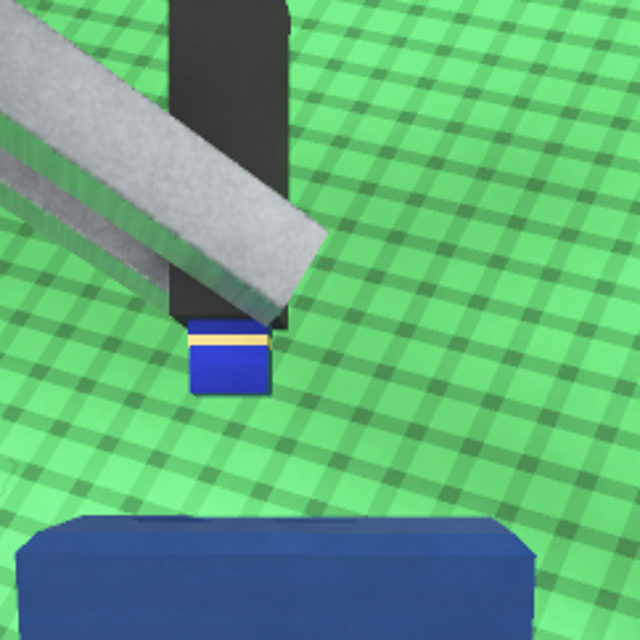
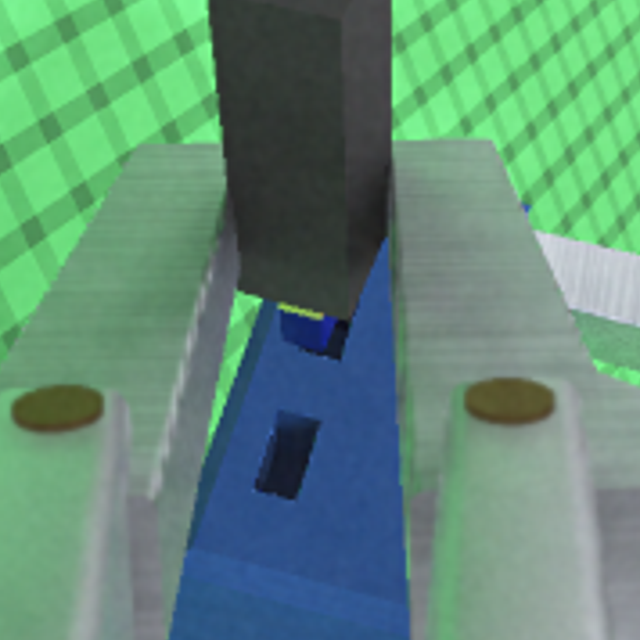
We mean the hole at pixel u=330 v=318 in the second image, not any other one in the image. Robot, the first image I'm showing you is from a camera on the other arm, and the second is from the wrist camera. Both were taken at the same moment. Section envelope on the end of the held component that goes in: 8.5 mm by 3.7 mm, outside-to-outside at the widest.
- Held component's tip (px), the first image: (230, 395)
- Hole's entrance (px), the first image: (314, 520)
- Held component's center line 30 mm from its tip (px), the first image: (230, 103)
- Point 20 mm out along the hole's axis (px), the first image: (314, 331)
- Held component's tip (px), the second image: (319, 311)
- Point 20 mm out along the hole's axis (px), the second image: (348, 187)
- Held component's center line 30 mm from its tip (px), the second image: (306, 63)
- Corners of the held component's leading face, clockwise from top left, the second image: (315, 272), (353, 282), (322, 352), (284, 341)
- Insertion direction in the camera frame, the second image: [-0.10, 0.65, 0.76]
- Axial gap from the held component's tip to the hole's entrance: 13.4 mm
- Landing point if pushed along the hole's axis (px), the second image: (308, 394)
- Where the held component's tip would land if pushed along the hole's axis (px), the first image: (232, 520)
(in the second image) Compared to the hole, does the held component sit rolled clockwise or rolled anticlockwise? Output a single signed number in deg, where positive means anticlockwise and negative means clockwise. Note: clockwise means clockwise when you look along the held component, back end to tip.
-4.8
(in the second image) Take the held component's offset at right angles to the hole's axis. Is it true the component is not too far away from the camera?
Yes
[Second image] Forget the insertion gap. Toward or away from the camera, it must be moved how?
Away from the camera
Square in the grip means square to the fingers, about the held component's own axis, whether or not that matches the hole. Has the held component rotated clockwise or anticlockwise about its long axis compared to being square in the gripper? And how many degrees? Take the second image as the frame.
Clockwise, 19.3°
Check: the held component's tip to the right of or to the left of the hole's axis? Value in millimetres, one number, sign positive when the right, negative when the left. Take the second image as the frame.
-1.2
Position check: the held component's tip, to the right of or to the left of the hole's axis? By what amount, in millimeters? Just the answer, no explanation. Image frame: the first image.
Left, 9.1 mm
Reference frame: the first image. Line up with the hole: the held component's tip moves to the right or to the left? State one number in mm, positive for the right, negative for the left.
9.1
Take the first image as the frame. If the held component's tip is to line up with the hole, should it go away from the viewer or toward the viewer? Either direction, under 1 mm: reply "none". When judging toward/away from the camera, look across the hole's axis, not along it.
none
